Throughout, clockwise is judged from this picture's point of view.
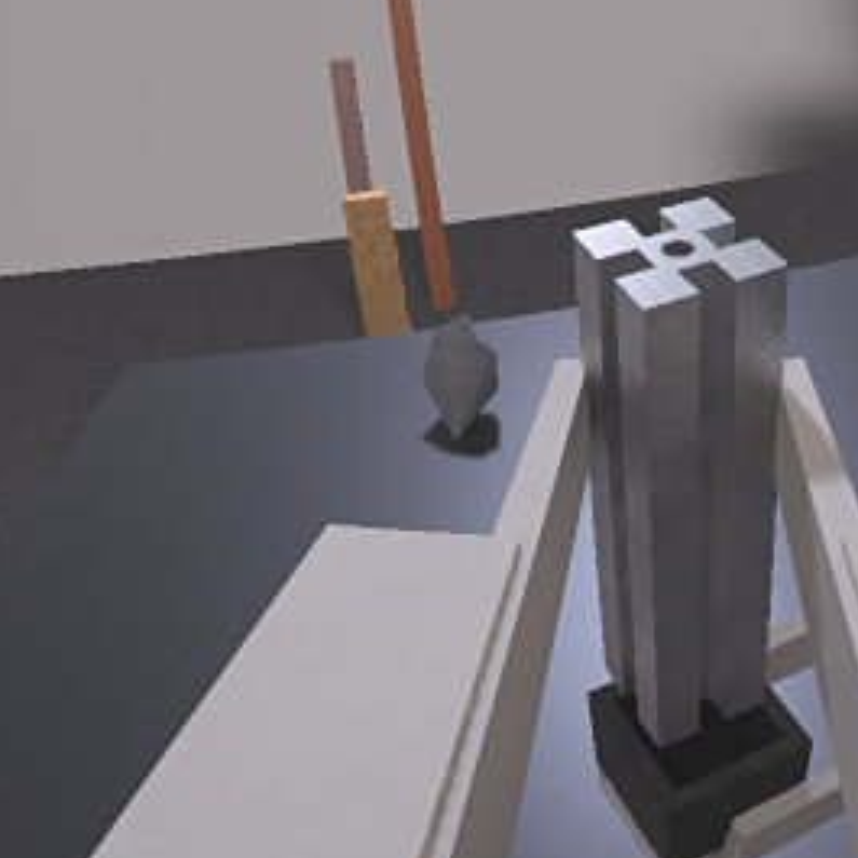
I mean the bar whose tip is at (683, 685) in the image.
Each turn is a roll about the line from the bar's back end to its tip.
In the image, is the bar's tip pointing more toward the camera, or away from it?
Away
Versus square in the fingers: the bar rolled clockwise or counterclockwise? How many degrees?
28° counterclockwise
